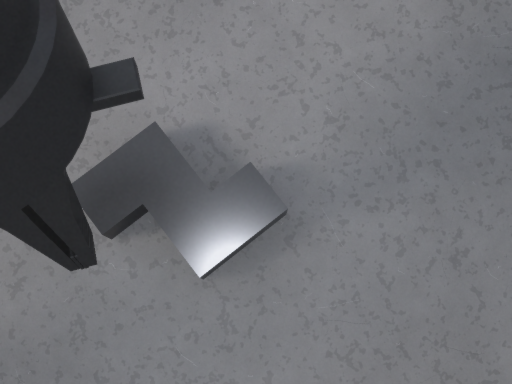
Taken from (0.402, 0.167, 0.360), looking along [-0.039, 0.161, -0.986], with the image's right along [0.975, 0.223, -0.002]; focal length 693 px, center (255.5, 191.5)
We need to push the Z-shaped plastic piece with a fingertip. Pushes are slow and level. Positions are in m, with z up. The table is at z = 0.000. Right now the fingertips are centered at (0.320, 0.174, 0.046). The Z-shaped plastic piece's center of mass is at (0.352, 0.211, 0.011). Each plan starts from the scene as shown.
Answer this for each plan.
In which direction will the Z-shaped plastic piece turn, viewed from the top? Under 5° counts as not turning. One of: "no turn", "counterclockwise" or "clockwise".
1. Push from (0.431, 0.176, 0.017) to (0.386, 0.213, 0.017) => counterclockwise
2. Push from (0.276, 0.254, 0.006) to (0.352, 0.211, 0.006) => no turn
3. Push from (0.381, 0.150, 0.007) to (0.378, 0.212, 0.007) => counterclockwise
